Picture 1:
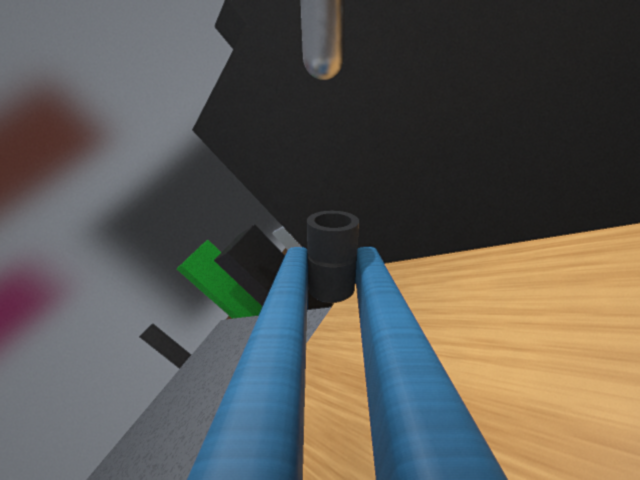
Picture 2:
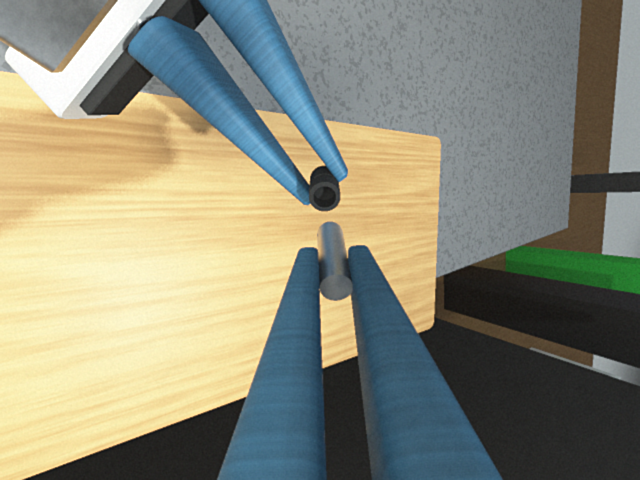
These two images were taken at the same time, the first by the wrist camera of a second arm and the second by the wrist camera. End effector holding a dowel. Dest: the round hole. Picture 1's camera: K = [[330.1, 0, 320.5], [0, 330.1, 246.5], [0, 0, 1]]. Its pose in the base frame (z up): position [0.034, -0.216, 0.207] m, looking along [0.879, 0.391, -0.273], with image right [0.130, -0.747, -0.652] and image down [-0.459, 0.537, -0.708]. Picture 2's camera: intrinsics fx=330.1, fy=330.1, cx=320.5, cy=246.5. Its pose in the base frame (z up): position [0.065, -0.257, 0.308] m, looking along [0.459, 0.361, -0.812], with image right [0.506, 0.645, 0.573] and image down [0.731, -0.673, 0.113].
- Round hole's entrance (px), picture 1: (332, 220)
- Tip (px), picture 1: (324, 79)
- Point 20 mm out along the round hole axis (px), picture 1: (334, 146)
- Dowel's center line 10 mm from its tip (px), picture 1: (323, 26)
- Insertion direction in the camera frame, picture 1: [0.00, 0.89, 0.46]
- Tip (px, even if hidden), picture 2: (329, 228)
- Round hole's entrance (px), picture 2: (324, 197)
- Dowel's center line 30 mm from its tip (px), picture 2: (335, 278)
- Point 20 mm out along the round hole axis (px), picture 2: (325, 217)
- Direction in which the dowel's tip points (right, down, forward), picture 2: [-0.03, -0.52, 0.85]
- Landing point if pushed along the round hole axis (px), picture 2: (327, 190)
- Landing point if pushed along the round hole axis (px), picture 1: (323, 222)
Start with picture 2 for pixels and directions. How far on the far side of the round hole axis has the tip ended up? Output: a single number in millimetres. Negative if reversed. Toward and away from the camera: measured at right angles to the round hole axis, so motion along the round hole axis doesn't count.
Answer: -3.0
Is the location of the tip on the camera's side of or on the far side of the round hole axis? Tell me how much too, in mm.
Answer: Camera's side, 3.0 mm
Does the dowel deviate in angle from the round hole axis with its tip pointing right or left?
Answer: Left
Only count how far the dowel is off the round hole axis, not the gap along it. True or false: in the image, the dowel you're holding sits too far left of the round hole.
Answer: False
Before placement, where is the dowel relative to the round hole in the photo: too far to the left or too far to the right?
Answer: It's too far to the right.
